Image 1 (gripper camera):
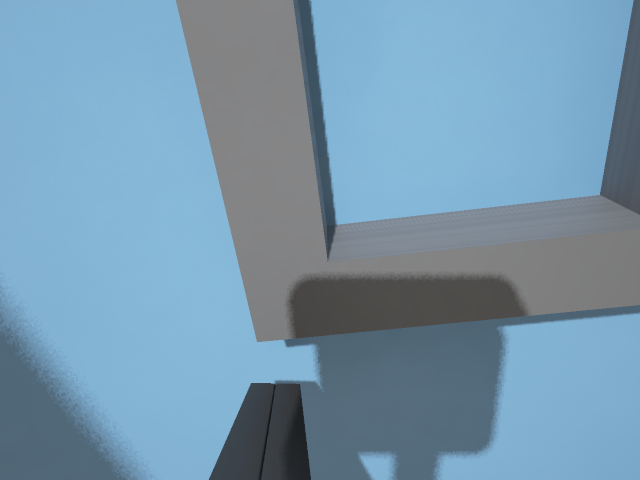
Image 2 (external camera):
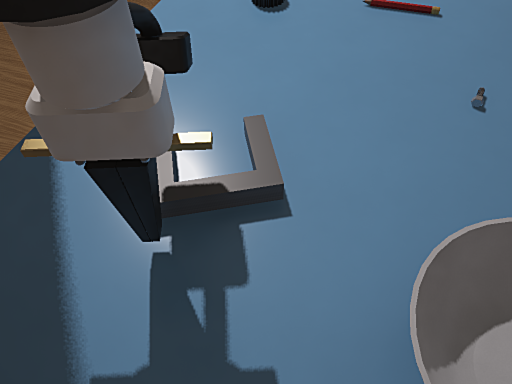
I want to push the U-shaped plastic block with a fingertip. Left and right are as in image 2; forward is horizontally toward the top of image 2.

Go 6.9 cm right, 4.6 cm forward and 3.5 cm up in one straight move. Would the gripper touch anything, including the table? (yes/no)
no
